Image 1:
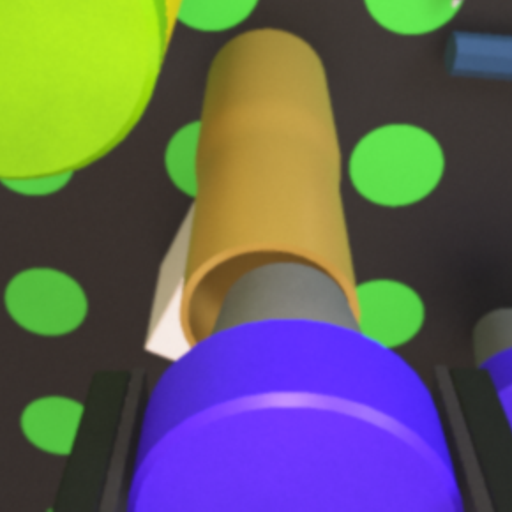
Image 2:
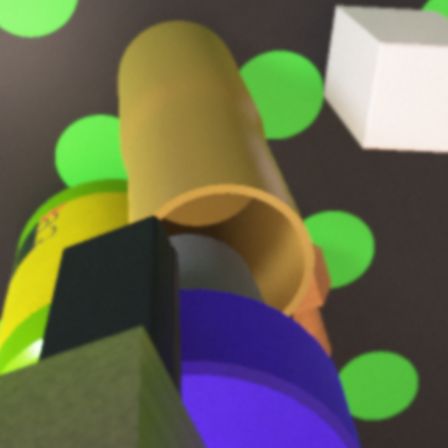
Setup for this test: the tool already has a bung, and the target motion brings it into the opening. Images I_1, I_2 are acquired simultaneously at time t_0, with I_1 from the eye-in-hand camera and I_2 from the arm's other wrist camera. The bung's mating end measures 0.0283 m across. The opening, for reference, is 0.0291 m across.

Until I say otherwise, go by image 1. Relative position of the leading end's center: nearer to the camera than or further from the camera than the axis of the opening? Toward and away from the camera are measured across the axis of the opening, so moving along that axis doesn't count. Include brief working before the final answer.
Image 1: leading end at (285, 319), opening at (268, 317)
Image 2: leading end at (189, 290), opening at (222, 267)
Let g be the gap along the axis, d the offset away from image 1's camera, and s the offset to the right in image 1
s ≈ 2.8 mm
In image 1 it looks 0.2 mm out along the axis: 0.64 g + 0.77 d - 0.01 s = 0.2
In image 2 it looks -6.4 mm across the axis (right is positive): 0.99 d - 0.17 s = -6.4
Solving: g = 7.6 mm, d = -6.0 mm
Final answer: nearer
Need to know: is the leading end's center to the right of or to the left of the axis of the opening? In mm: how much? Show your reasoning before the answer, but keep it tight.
Leading end at (285, 319), opening at (268, 317)
Gap along the axis ≈ 7.5 mm
Pushed straight in, it lands at (284, 290)
Its miss has a component of 16.1 px to the right
Scale that way ≈ 5.67 px/mm
Offset = 16.1 / 5.67 = 2.8 mm
Final answer: right, 2.8 mm
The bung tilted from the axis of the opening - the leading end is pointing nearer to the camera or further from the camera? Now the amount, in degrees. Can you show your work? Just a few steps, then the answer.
Leading end at (285, 319)
30 mm back along its center line: (290, 459)
If it were straight, that would be at (291, 471)
The difference has a component of 11.6 px nearer to the camera
At about 5.55 px/mm, that's 11.6 / 5.55 = 2.1 mm
Its tail end leans asin(2.1 / 30) = 4° that way, so its leading end points further from the camera
Final answer: further, 4 degrees
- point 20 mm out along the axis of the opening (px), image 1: (269, 403)
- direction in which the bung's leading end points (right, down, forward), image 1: [0.07, -0.33, 0.94]
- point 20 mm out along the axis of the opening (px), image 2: (240, 339)
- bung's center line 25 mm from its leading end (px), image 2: (194, 400)
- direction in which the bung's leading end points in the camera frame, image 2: [0.07, -0.33, 0.94]
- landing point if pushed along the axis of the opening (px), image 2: (185, 266)
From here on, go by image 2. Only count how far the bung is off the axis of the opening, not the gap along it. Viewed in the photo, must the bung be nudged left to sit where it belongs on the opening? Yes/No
No
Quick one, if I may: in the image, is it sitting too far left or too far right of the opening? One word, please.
left
